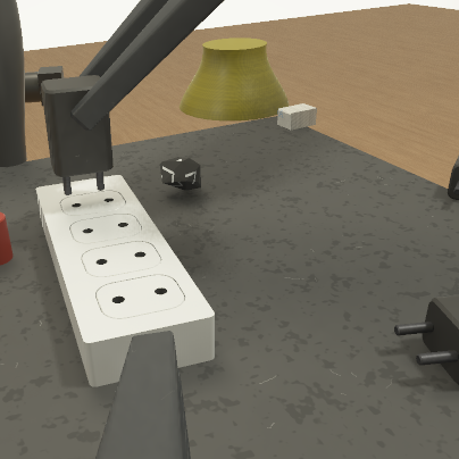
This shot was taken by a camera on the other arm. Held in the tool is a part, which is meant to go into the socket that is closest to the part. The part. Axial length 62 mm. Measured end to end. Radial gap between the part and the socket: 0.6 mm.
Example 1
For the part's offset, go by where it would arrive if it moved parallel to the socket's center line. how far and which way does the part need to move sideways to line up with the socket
4 mm right
